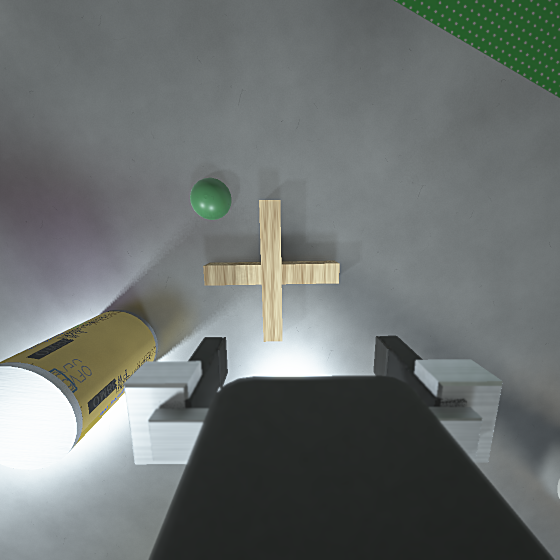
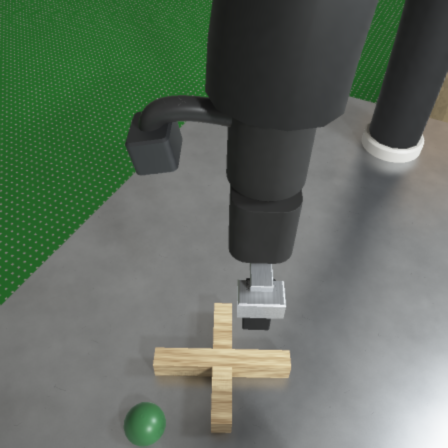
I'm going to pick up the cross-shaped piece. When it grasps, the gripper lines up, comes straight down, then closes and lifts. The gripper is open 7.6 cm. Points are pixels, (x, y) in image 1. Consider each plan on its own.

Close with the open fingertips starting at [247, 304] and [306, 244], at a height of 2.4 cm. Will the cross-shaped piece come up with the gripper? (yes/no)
no

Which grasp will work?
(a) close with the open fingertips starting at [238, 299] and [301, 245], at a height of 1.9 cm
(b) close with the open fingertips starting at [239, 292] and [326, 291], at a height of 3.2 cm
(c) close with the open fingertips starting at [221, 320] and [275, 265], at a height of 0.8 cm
(a)

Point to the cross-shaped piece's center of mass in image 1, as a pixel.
[271, 272]

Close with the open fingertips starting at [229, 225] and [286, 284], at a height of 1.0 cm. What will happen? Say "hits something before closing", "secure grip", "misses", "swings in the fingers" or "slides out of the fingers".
hits something before closing
